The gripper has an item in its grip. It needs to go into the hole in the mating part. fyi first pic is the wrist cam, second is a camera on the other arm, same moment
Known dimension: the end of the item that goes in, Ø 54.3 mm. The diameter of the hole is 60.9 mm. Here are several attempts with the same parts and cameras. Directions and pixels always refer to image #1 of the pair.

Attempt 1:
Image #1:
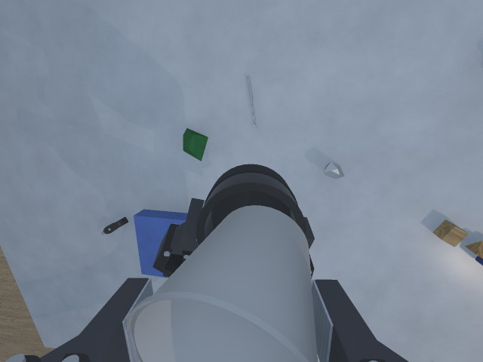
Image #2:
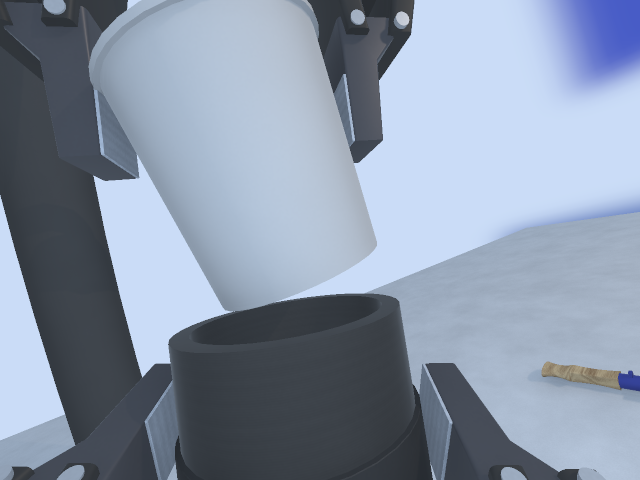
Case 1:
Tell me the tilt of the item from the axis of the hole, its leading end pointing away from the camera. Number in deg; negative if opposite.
-6

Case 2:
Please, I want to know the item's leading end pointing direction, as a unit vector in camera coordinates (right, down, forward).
[0.30, -0.35, 0.89]

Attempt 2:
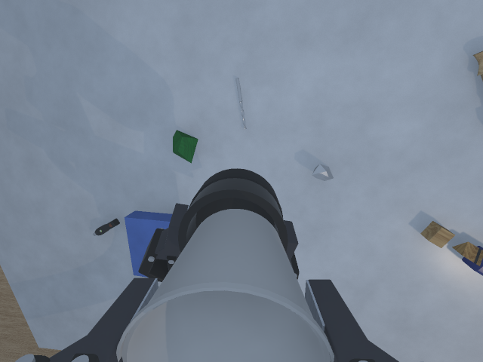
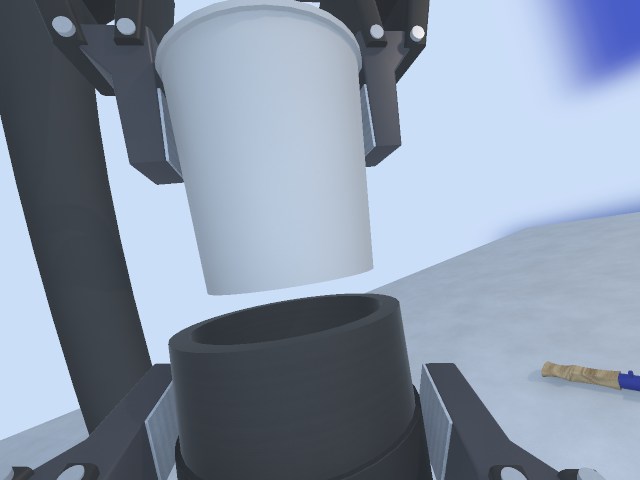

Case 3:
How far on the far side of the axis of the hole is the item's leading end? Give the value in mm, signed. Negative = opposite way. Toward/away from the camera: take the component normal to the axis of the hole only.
-1.1

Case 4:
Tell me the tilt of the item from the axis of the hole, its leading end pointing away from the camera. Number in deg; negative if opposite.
-1

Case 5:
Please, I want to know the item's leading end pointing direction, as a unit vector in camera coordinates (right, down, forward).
[0.03, -0.27, 0.96]
